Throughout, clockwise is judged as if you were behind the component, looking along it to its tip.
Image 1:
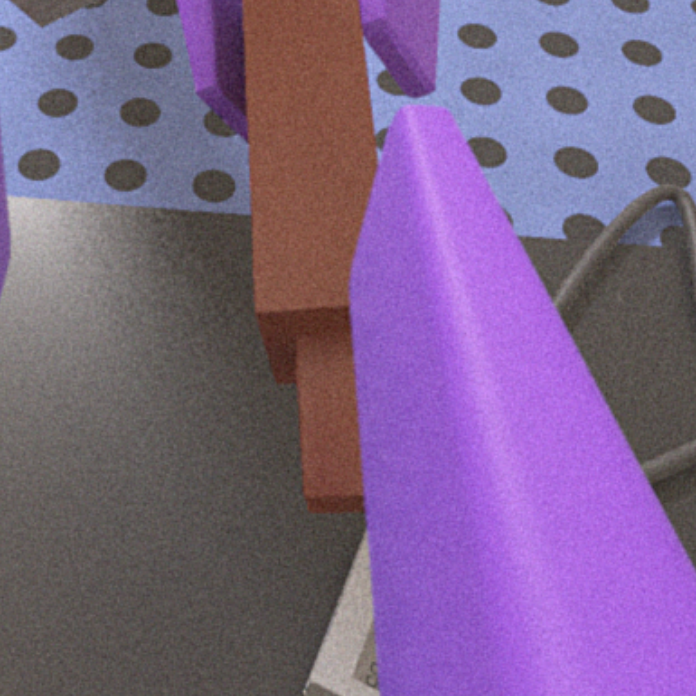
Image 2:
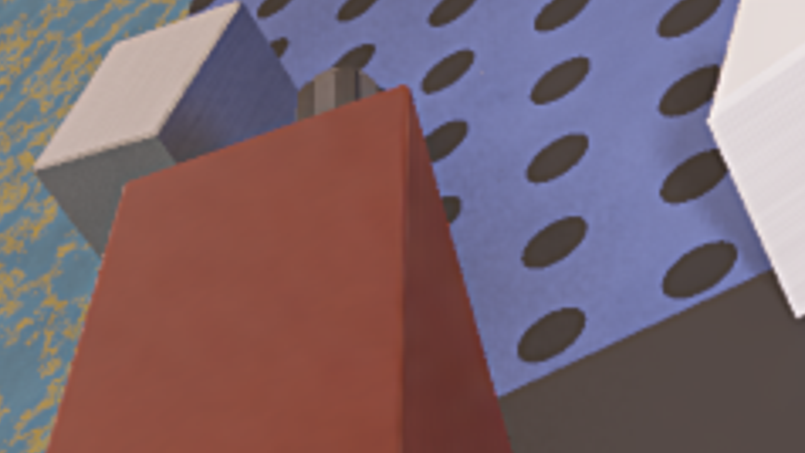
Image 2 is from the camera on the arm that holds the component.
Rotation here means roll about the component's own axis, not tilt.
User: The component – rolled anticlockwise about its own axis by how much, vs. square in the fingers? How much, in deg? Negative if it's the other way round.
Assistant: 22
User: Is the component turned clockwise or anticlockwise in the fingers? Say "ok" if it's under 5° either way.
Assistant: Anticlockwise
